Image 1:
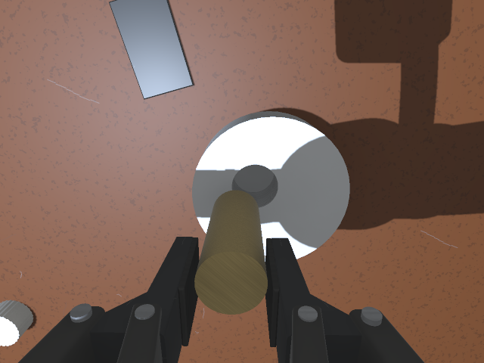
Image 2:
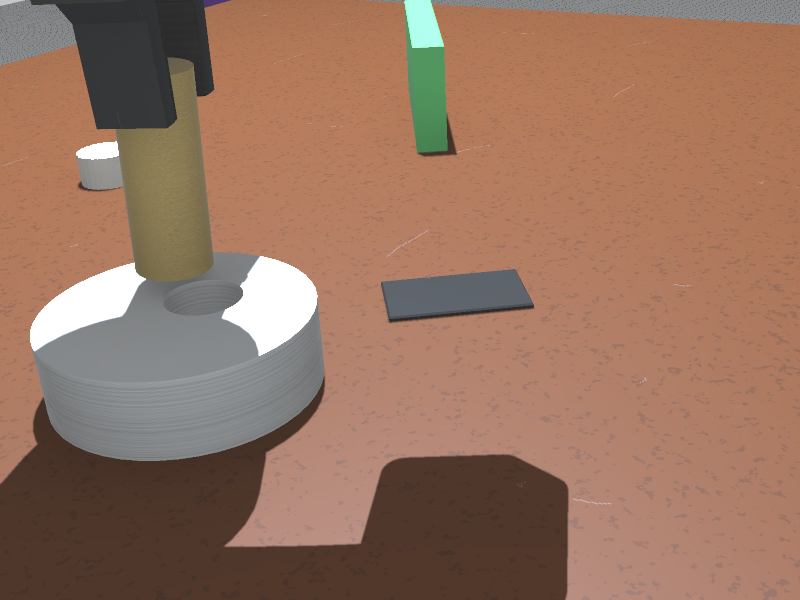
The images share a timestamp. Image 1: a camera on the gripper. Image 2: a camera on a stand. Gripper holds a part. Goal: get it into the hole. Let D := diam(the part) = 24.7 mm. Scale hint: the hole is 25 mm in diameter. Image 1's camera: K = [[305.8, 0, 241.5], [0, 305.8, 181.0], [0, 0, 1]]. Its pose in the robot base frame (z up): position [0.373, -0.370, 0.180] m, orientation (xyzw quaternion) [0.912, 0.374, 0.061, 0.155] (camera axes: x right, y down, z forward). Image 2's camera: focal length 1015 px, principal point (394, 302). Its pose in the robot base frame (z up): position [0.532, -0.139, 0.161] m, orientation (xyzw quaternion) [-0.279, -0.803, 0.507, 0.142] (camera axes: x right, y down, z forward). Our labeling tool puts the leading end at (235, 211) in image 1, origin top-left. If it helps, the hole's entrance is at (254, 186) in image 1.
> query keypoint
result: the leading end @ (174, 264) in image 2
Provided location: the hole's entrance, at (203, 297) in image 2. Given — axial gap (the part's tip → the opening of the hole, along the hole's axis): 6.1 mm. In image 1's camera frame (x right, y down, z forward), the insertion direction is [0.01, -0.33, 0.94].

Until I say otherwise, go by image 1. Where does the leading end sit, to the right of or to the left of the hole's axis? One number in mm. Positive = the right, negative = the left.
-10

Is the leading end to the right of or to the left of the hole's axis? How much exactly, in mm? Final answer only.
Left, 10 mm

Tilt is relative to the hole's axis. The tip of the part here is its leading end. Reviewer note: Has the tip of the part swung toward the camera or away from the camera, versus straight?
The tip has swung 2° away from the camera.

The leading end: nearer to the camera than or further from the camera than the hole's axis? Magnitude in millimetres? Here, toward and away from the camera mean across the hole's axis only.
Further, 12 mm

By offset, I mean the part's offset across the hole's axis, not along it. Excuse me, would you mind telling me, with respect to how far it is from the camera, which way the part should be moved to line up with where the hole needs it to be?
Nearer the camera
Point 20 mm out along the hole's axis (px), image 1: (256, 201)
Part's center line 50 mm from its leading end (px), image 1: (232, 262)
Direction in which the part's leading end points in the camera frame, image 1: [0.01, -0.29, 0.96]
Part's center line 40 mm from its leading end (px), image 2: (160, 143)
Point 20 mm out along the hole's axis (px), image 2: (194, 237)
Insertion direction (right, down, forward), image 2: [0.05, 0.89, 0.45]
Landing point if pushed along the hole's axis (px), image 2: (177, 282)
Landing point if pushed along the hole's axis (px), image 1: (236, 207)
